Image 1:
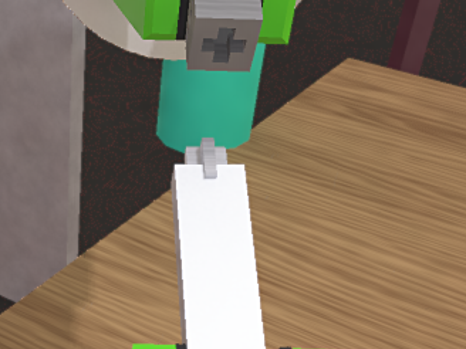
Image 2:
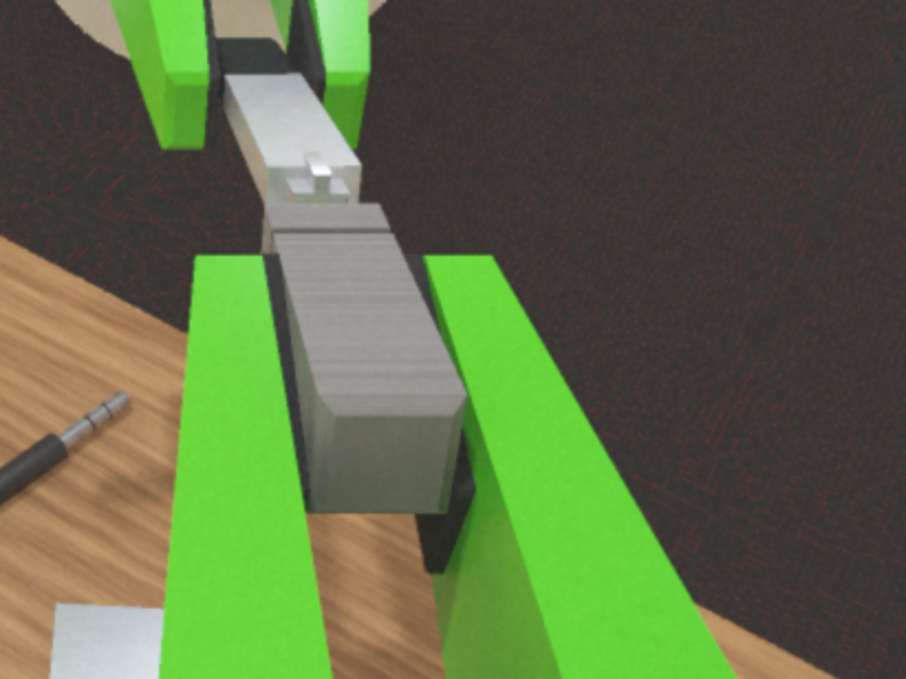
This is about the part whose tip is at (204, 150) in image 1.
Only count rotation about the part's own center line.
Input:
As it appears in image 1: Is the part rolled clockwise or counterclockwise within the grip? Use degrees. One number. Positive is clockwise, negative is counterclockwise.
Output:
0
